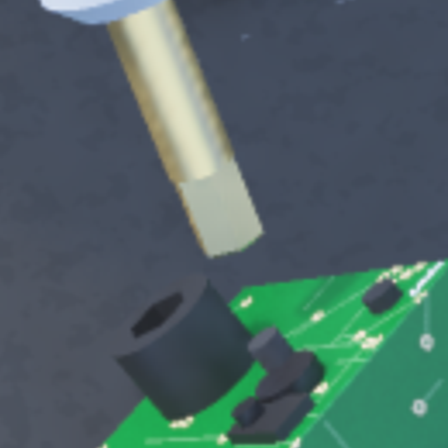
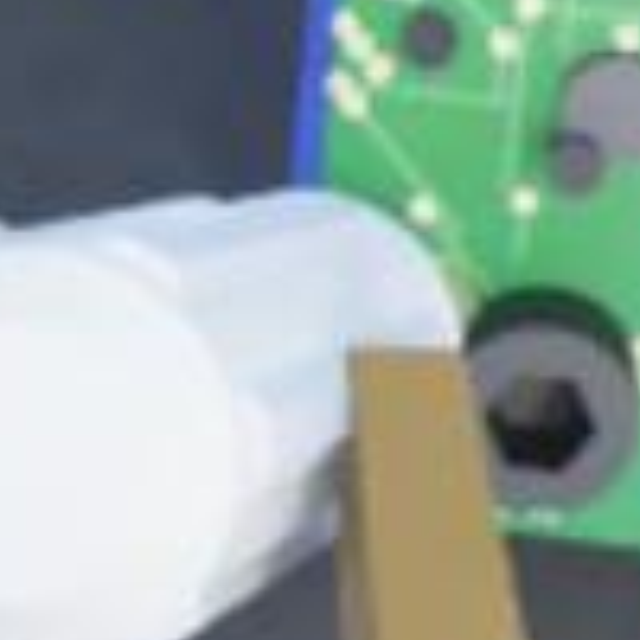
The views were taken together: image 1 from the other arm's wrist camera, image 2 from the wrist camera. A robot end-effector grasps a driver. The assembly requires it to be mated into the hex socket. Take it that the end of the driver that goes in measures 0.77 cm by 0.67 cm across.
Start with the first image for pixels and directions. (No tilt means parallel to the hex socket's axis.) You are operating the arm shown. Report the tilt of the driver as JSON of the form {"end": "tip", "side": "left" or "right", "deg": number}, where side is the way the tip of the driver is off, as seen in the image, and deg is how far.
{"end": "tip", "side": "left", "deg": 15}

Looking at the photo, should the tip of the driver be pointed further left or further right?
It should be pointed further right.

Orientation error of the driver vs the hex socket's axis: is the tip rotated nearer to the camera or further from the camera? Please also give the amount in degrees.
further, 6 degrees

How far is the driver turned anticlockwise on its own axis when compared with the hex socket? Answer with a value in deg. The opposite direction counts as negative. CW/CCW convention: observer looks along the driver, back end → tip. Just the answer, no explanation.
4
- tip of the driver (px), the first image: x=233, y=242
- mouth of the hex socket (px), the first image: x=157, y=314
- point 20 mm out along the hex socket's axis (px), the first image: x=48, y=182
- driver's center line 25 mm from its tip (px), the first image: x=152, y=44
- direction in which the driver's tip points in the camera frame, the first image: [0.33, 0.83, 0.45]
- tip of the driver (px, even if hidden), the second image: x=425, y=302
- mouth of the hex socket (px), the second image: x=539, y=423
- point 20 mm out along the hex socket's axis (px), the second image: x=535, y=531
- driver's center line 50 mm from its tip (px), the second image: x=230, y=379
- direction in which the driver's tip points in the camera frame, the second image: [0.30, -0.09, 0.95]
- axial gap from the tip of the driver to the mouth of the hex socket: 2.2 mm
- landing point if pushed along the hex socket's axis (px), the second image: x=427, y=292
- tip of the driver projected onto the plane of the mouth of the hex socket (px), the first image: x=244, y=257
